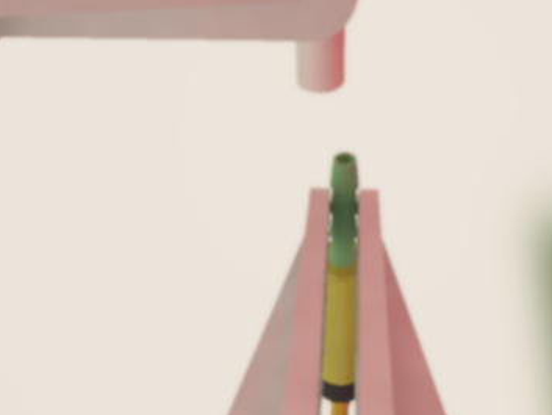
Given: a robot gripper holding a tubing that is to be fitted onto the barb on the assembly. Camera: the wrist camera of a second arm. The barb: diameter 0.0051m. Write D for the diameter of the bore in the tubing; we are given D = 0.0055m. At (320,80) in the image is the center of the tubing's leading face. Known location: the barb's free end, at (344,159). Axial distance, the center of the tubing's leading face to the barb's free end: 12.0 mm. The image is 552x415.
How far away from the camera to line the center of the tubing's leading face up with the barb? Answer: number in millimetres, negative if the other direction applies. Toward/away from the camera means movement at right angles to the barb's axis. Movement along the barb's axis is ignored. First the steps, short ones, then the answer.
Leading end at (320,80), barb at (344,159)
Gap along the axis ≈ 12.0 mm
Pushed straight on, it lands at (320,139)
Its miss has a component of 19.6 px away from the camera
Scale that way ≈ 3.68 px/mm
Offset = 19.6 / 3.68 = 5.3 mm
Answer: -5.3
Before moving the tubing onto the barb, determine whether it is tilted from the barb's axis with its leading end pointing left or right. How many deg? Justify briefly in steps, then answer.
Leading end at (320,80)
10 mm back along its center line: (319,27)
If it were straight, that would be at (320,25)
The difference has a component of 0.5 px left
At about 6.51 px/mm, that's 0.5 / 6.51 = 0.1 mm
Its tail end leans asin(0.1 / 10) = 1° that way, so its leading end points right
Answer: right, 1°
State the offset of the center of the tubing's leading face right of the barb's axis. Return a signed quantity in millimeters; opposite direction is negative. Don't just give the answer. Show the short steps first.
Leading end at (320,80), barb at (344,159)
Gap along the axis ≈ 12.0 mm
Pushed straight on, it lands at (320,139)
Its miss has a component of 24.4 px left
Scale that way ≈ 5.96 px/mm
Offset = 24.4 / 5.96 = 4.1 mm
Answer: -4.1
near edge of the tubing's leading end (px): (319,95)
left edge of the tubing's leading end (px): (295,80)
